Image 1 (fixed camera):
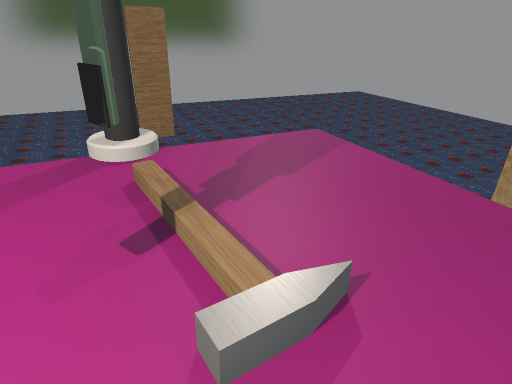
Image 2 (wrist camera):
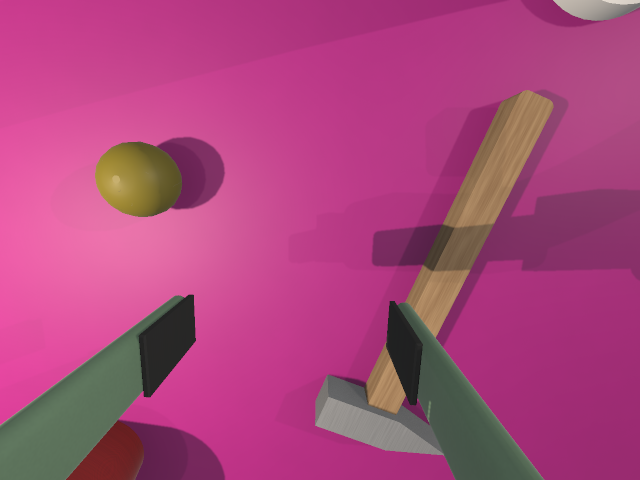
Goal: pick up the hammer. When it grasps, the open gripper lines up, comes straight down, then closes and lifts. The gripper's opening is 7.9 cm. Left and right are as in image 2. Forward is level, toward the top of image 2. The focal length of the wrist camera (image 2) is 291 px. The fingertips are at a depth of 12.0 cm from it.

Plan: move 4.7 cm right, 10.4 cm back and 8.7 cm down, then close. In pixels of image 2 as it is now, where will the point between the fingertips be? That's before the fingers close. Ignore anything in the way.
(366, 396)

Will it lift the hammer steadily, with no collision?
Yes

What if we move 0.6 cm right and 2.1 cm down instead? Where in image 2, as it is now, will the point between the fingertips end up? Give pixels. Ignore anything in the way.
(308, 301)

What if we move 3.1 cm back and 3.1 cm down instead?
(298, 349)

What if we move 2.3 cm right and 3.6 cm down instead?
(341, 290)

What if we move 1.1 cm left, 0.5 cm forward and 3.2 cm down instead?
(276, 282)
